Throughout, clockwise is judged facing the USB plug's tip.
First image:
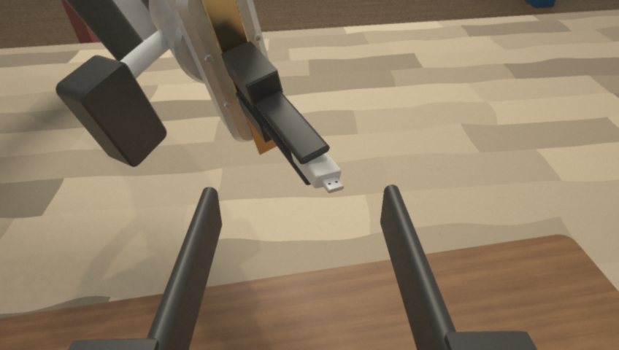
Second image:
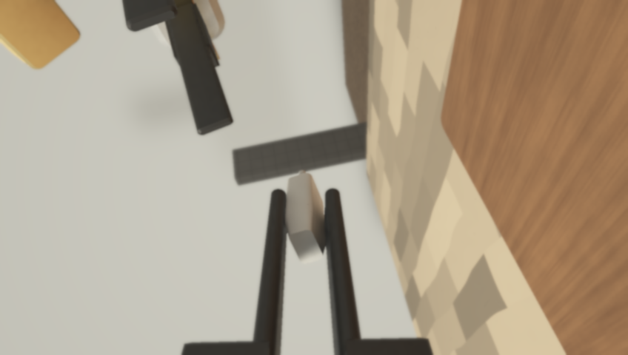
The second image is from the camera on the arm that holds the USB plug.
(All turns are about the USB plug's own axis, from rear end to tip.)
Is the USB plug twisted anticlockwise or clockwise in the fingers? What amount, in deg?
20° clockwise
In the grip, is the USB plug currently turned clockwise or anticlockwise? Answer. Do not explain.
clockwise
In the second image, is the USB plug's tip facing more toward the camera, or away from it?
away
